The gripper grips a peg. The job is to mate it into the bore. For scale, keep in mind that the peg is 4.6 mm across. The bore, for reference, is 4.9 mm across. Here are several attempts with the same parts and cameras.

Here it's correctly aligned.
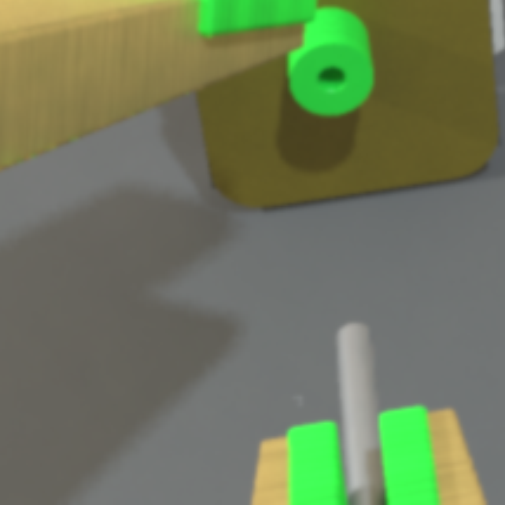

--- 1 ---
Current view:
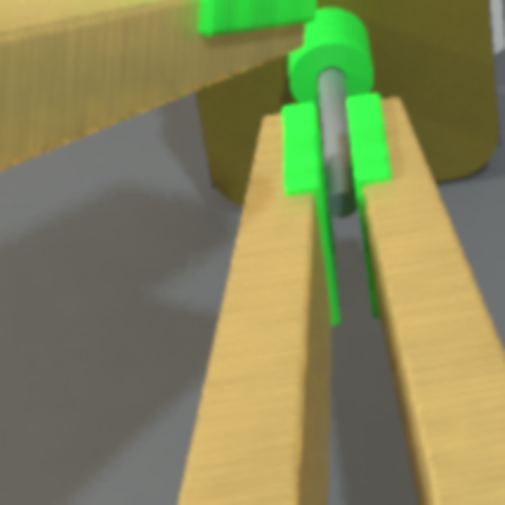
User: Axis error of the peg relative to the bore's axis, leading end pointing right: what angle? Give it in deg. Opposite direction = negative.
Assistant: 0
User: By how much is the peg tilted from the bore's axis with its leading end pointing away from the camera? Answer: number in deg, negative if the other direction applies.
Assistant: 0

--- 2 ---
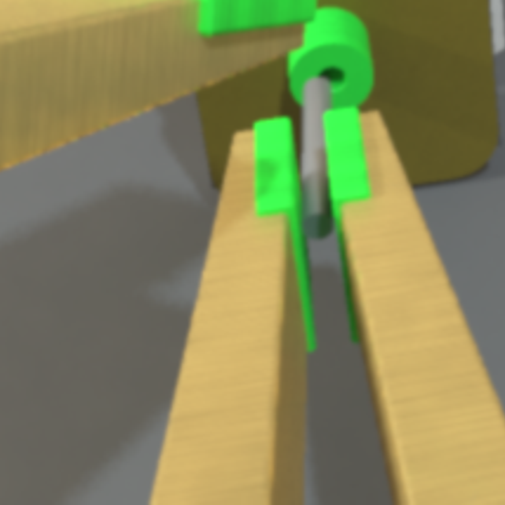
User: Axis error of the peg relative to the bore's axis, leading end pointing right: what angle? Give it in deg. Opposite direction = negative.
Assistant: 2
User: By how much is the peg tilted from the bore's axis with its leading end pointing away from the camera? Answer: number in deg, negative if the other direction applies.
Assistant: -1

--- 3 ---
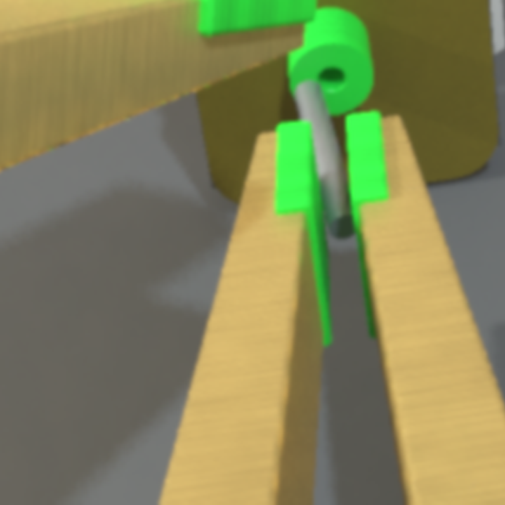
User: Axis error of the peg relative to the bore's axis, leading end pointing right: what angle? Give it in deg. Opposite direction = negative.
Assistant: -7
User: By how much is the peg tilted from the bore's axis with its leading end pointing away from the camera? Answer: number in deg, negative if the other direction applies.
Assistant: -4
